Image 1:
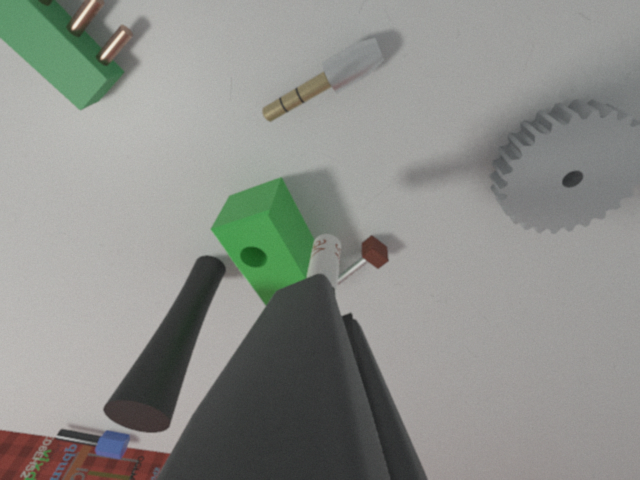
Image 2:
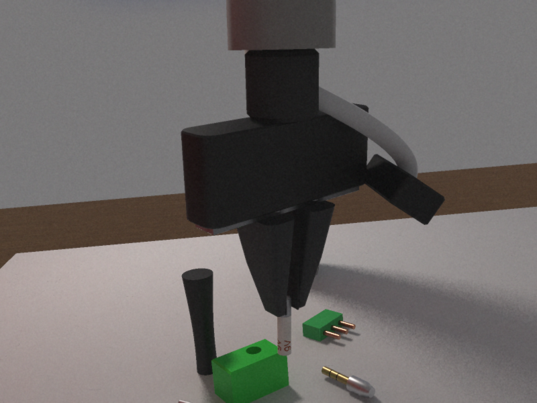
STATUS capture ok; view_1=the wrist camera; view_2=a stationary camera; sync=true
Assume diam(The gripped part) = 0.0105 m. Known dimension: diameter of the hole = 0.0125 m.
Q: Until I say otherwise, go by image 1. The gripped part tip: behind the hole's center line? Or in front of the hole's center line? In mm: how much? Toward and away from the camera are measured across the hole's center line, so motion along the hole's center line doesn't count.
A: in front, 25.3 mm

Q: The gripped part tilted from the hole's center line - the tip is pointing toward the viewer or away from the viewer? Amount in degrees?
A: away, 3.1°

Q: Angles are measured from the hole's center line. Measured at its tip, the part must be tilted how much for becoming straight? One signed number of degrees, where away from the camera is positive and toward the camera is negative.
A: -3.1°
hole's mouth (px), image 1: (253, 257)
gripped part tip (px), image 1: (327, 245)
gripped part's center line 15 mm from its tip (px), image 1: (323, 269)
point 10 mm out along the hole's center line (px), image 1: (248, 272)
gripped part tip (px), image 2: (284, 352)
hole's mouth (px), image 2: (253, 350)
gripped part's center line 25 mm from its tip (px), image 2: (284, 321)
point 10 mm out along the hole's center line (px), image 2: (252, 338)
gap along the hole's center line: 11.7 mm
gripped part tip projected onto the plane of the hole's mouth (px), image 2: (285, 367)
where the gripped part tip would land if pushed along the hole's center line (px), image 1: (328, 227)

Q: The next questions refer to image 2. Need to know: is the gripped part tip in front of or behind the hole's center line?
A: in front

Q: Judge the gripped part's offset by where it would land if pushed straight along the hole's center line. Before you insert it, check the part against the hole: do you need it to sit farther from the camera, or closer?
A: Farther
